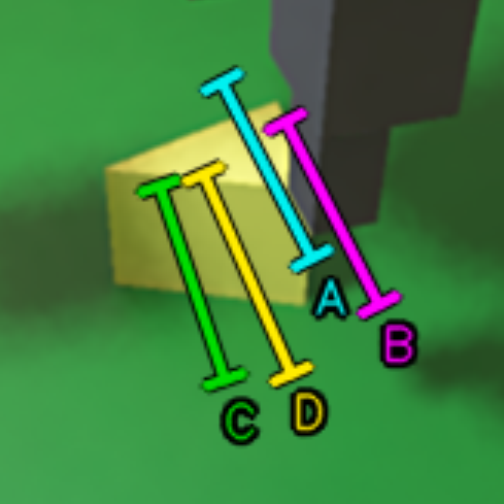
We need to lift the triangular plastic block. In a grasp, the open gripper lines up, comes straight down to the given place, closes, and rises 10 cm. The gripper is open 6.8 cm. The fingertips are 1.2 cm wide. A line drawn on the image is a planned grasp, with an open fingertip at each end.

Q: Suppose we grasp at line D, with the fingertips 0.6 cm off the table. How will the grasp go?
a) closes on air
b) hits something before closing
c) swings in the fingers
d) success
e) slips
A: d
